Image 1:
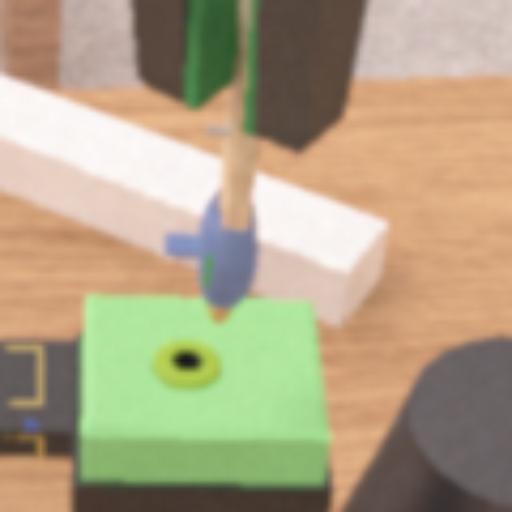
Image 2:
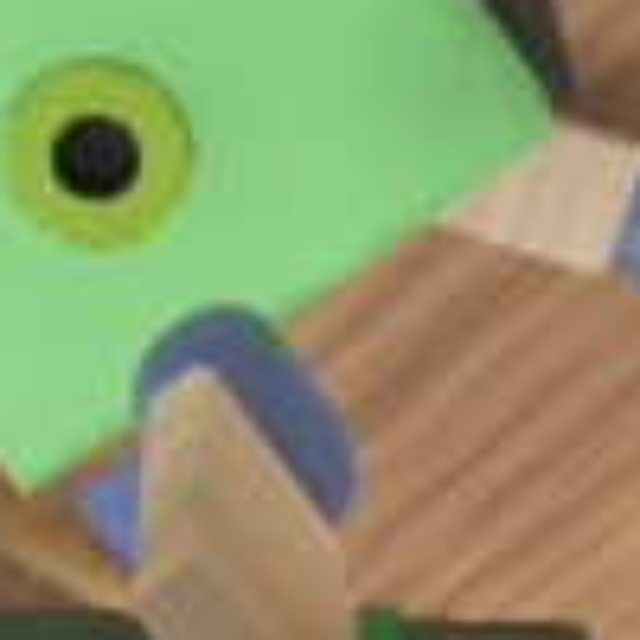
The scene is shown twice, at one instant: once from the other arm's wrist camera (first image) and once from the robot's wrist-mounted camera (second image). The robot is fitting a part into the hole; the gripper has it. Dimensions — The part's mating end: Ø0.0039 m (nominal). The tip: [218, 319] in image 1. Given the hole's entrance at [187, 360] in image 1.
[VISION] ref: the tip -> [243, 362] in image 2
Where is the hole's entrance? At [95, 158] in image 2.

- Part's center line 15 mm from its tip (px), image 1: [231, 223]
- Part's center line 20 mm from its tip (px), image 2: [245, 492]
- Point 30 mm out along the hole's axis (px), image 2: [62, 346]
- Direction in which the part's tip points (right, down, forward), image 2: [0.01, -0.32, 0.95]
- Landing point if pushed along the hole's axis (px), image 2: [247, 266]
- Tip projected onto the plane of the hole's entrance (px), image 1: [210, 406]
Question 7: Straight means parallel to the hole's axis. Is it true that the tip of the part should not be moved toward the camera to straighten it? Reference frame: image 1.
Yes
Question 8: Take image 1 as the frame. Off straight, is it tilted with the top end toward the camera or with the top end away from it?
Top away
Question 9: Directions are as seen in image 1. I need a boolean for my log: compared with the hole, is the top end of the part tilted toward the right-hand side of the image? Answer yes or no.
yes
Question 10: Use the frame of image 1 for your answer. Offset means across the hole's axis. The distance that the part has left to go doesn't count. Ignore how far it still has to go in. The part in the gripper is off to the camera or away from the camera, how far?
To the camera, 8.6 mm.
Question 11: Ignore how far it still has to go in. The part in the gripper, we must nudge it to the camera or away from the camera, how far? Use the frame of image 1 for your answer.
Away from the camera, 8.6 mm.
